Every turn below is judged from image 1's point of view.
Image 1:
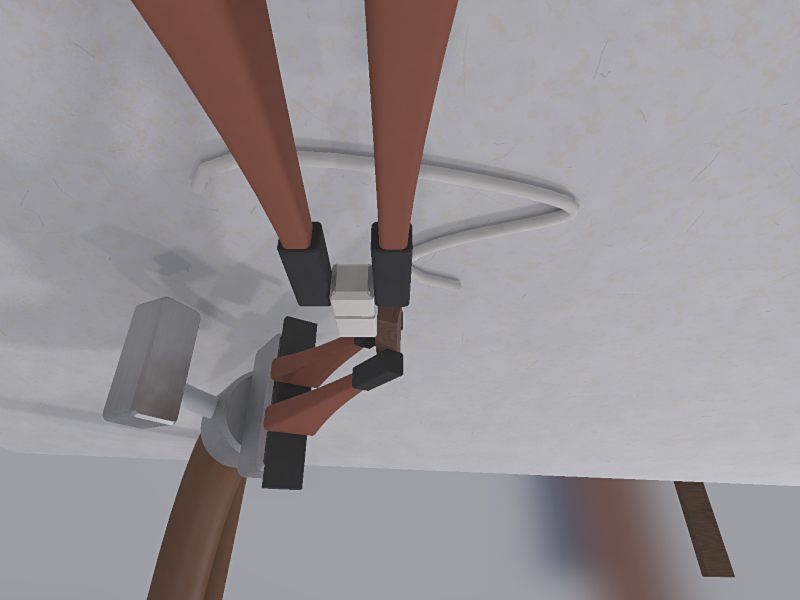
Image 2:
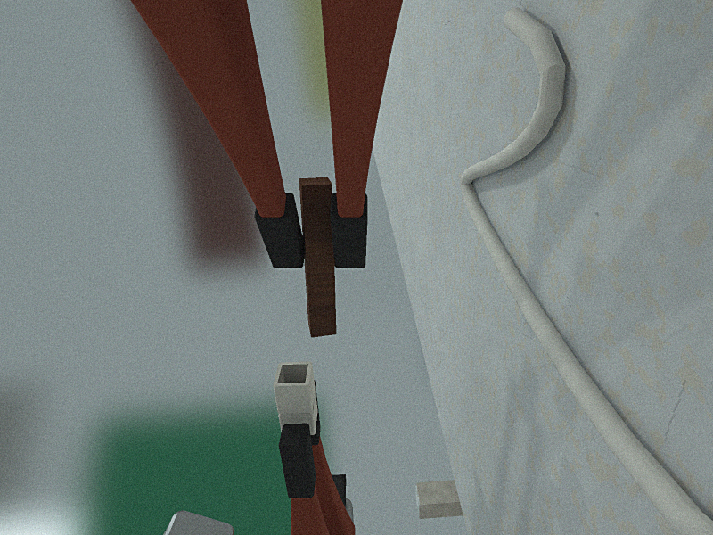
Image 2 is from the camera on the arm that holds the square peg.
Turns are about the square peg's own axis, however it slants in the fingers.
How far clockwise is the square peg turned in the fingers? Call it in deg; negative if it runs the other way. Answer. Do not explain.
12
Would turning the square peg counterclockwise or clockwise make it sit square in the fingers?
Counterclockwise
